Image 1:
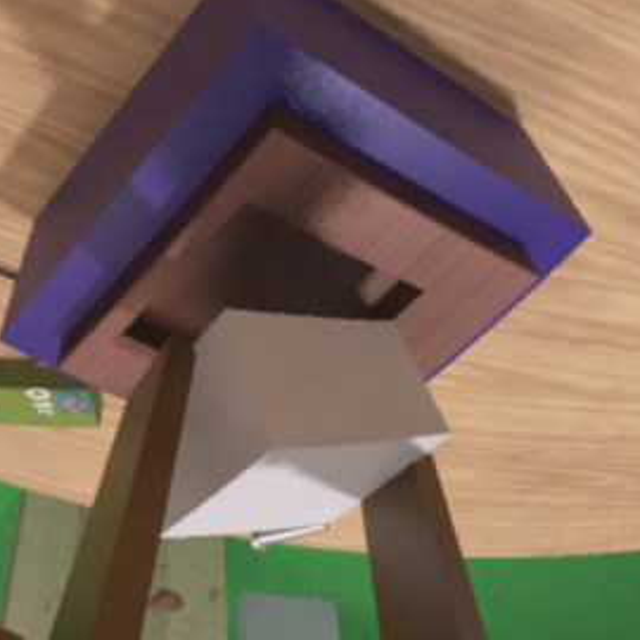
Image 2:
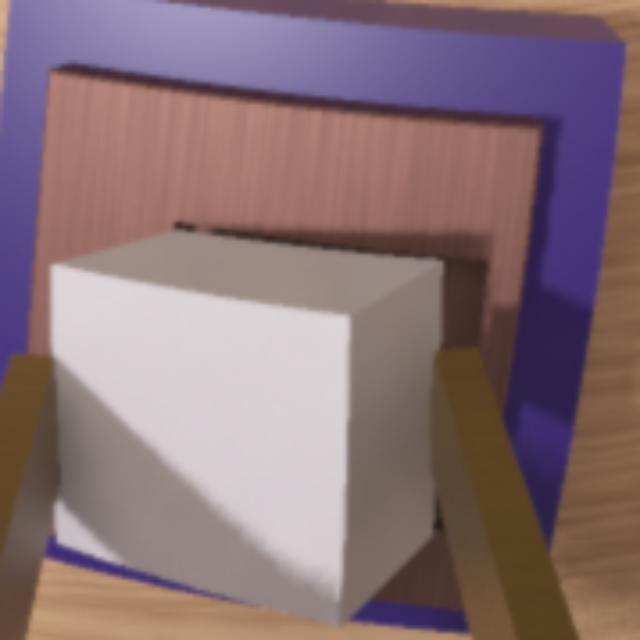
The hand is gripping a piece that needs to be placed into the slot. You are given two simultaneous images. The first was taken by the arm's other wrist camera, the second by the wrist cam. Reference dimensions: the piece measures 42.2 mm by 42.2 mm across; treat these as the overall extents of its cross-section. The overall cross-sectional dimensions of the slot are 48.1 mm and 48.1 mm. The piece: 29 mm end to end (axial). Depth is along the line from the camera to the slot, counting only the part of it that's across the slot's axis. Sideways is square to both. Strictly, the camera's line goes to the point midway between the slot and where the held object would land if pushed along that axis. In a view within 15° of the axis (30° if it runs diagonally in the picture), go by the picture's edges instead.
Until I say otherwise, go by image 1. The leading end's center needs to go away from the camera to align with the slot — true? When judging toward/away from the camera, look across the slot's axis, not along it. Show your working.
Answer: Image 1: leading end at [261, 372], slot at [272, 317]
Image 2: leading end at [300, 382], slot at [311, 384]
Let g be the gap along the axis, d the offset away from image 1's camera, and s the offset to the right in image 1
s ≈ -3.4 mm
In image 1 it looks 11.8 mm out along the axis: 0.72 g + 0.69 d + 0.01 s = 11.8
In image 2 it looks 0.3 mm out along the axis: 0.42 g - 0.52 d + 0.74 s = 0.3
Solving: g = 12.2 mm, d = 4.4 mm
Answer: no

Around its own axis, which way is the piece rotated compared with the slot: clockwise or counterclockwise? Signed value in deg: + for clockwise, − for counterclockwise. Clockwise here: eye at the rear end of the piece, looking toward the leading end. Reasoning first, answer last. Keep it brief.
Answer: Across its leading end, its midline runs from [172, 366] to [337, 374]
Matched to the slot, that would run from [178, 361] to [331, 379]
So it's rolled about 6° counterclockwise
Answer: -6

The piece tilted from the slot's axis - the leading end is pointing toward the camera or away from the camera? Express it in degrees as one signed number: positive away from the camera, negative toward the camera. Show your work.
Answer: If it were straight, the piece would be seen about 50° from end-on
It's seen about 63° from end-on
Its rear end leans 63 - 50 = 13° away from the camera, so its leading end points toward the camera
Answer: -13

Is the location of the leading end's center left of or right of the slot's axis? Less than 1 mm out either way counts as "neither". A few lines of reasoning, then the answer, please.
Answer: Leading end at [261, 372], slot at [272, 317]
Gap along the axis ≈ 12.2 mm
Pushed straight in, it lands at [257, 331]
Its miss has a component of 15.3 px left
Scale that way ≈ 4.57 px/mm
Offset = 15.3 / 4.57 = 3.3 mm
Answer: left
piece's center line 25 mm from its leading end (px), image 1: [299, 474]
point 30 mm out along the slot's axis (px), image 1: [282, 424]
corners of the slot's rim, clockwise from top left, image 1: [246, 199], [425, 290], [292, 406], [120, 333]
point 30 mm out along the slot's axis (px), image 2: [273, 467]
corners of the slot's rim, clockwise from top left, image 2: [173, 221], [488, 260], [447, 530], [149, 484]
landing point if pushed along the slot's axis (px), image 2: [314, 353]

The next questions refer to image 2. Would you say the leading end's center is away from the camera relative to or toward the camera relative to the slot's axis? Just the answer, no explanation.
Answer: toward

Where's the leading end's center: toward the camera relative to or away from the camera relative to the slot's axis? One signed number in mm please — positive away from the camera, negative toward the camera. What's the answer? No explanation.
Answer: -5.2
